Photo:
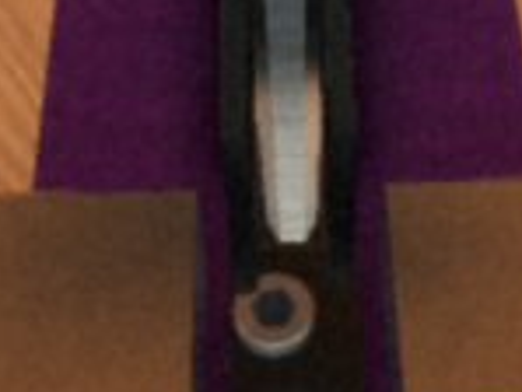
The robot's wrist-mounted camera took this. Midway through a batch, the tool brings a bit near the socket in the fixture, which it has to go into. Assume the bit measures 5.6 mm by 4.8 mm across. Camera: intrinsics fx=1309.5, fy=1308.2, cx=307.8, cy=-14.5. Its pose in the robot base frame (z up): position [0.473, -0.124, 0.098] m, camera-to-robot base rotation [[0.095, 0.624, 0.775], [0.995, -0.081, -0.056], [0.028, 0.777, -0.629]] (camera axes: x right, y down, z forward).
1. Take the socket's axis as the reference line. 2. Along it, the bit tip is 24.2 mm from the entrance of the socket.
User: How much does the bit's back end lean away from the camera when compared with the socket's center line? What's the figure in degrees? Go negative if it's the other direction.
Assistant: -13
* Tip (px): (291, 222)
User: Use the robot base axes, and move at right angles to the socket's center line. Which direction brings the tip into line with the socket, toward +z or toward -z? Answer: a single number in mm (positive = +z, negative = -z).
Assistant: -0.7
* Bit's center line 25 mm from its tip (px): (289, 154)
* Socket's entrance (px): (273, 308)
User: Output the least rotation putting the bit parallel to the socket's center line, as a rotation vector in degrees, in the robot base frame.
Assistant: [-1, -13, 0]
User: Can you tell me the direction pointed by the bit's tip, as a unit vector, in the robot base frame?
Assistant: [0.97, -0.09, -0.23]
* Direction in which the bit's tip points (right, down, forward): [0.00, 0.43, 0.90]
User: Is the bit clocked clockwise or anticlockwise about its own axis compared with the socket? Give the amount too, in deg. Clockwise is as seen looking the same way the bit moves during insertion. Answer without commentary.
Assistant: 0°
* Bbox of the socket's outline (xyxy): [251, 289, 295, 327]
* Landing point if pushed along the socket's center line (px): (294, 312)
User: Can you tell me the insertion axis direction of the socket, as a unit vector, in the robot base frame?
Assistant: [1.00, -0.09, 0.00]
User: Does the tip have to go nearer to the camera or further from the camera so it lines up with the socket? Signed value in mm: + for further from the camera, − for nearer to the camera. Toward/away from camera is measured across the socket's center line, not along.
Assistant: 0.8
